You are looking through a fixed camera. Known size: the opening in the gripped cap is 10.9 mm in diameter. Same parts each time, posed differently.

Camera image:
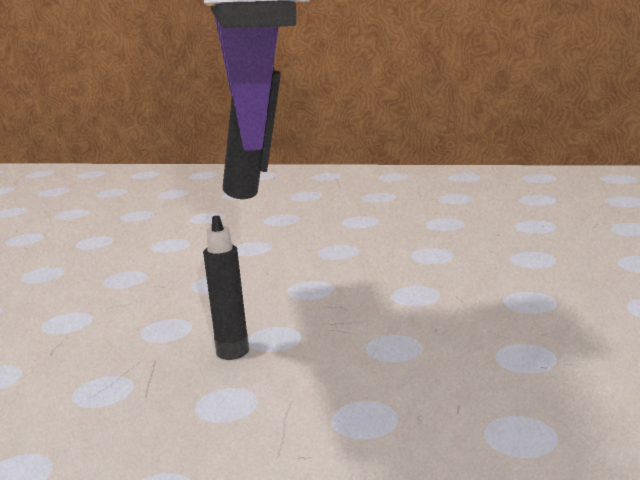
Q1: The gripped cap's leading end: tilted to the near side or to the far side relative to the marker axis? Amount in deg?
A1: Far side, 18°
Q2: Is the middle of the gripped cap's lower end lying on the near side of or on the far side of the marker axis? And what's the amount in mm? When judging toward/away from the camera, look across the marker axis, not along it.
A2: Near side, 4 mm

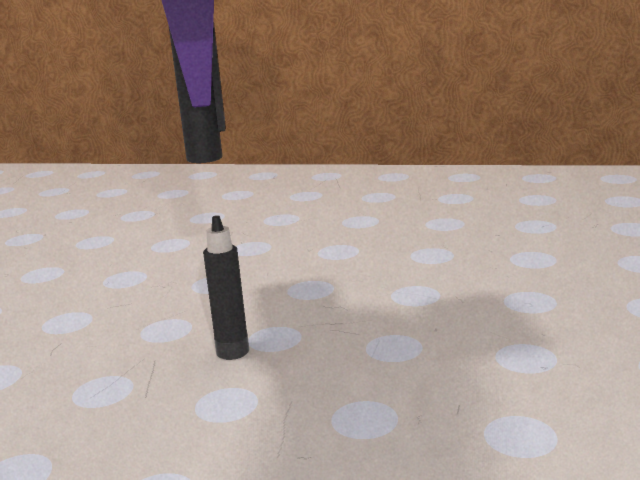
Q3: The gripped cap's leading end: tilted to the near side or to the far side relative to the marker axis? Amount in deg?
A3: Far side, 1°
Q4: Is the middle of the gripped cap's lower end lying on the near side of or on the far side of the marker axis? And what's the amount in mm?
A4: Near side, 2 mm

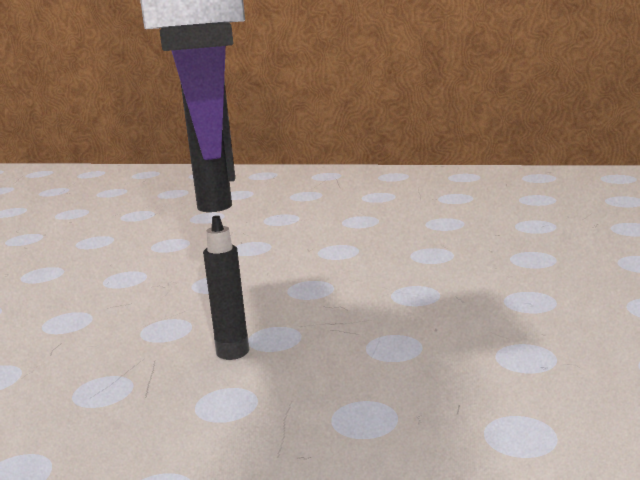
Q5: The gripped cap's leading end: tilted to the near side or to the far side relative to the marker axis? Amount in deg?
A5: 0°
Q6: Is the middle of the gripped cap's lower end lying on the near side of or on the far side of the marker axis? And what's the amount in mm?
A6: 0 mm

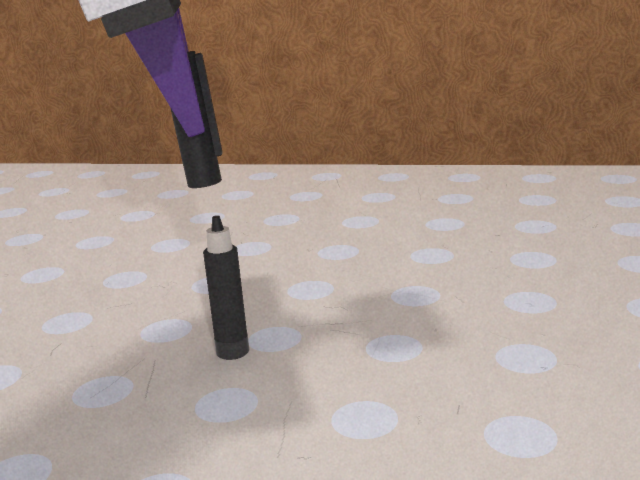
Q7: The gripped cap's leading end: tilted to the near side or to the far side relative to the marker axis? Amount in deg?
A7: Near side, 2°
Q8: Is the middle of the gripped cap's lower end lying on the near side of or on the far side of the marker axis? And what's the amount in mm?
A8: Far side, 8 mm
